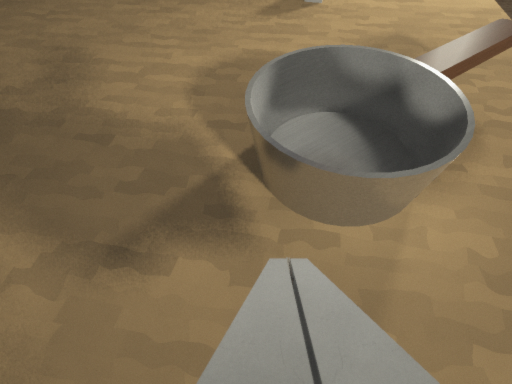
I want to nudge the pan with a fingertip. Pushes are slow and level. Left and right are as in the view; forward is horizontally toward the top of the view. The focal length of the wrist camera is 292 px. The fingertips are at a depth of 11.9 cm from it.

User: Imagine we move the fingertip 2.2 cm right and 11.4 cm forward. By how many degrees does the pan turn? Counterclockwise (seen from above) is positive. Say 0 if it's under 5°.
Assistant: -23

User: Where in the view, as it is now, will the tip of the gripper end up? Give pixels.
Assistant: (310, 97)

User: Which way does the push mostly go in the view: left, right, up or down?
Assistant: up

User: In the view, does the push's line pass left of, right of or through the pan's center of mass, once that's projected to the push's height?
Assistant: Left of it

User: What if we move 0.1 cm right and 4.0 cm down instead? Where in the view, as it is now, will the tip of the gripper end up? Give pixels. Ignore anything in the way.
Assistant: (285, 296)

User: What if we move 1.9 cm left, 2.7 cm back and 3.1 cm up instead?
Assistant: (230, 306)

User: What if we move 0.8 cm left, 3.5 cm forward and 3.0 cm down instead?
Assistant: (265, 228)

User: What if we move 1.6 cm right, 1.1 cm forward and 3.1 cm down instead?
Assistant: (313, 268)

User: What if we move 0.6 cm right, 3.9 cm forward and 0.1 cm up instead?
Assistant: (294, 186)

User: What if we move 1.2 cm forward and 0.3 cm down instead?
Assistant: (285, 240)
